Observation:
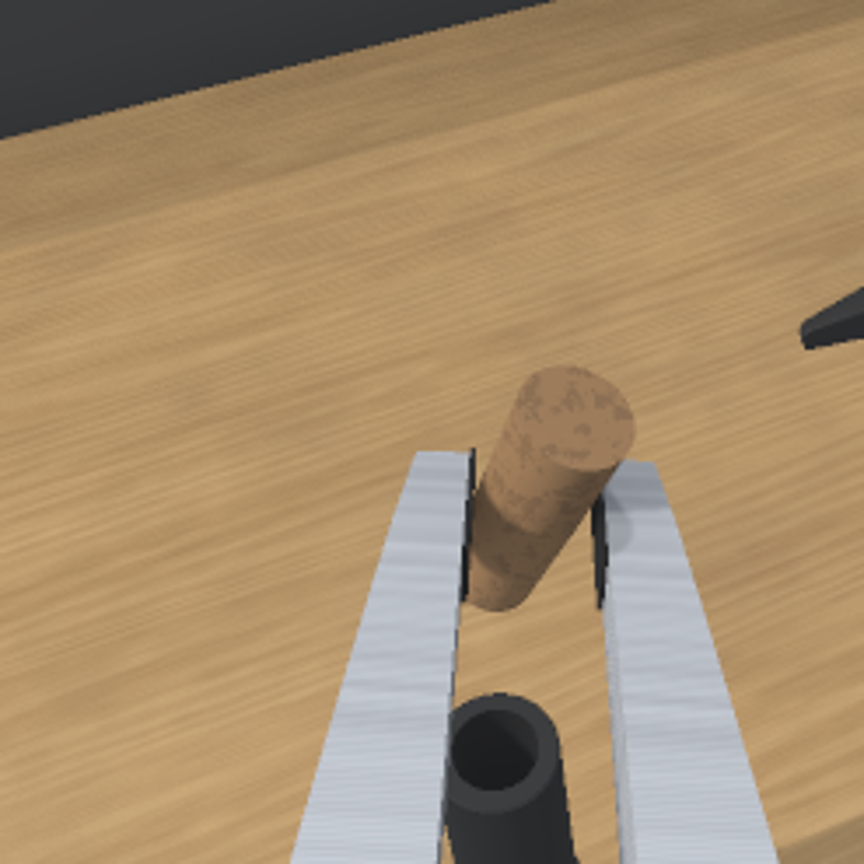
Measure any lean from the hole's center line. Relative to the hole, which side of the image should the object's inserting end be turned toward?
Right
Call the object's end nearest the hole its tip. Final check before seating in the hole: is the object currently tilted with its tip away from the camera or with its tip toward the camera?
It is tilted with its tip 17° away from the camera.
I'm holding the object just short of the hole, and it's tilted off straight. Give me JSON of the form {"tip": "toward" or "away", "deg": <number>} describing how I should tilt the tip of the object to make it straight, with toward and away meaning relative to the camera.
{"tip": "toward", "deg": 17}
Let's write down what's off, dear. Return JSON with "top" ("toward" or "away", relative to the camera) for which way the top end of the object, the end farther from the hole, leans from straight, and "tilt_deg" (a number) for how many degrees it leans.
{"top": "toward", "tilt_deg": 17}
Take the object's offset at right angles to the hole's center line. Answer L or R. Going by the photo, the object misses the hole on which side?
R
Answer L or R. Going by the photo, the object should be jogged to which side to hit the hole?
L
